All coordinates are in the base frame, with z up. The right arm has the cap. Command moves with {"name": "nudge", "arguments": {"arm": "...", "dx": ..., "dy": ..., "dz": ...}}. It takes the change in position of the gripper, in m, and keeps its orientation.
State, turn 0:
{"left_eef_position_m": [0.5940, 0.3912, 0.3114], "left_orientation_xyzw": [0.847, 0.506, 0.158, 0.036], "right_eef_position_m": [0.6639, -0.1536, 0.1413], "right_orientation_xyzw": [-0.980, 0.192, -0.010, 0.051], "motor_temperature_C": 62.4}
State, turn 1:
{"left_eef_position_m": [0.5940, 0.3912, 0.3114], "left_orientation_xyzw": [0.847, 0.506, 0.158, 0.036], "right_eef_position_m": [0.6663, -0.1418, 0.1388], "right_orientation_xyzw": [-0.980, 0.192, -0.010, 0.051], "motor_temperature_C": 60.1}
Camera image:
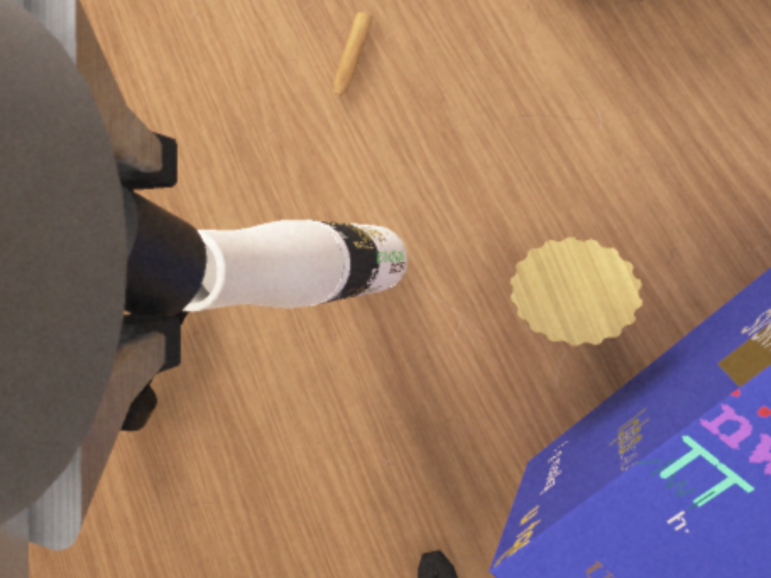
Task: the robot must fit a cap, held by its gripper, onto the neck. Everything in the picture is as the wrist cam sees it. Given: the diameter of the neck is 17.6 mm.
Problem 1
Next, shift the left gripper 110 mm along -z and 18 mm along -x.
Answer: {"name": "nudge", "arguments": {"arm": "left", "dx": -0.0180, "dy": 0.0000, "dz": -0.1100}}
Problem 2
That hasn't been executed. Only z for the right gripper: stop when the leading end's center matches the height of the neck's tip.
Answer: {"name": "nudge", "arguments": {"arm": "right", "dx": 0.0000, "dy": 0.0000, "dz": -0.0096}}
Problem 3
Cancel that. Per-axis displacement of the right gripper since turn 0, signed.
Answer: [0.0024, 0.0118, -0.0025]
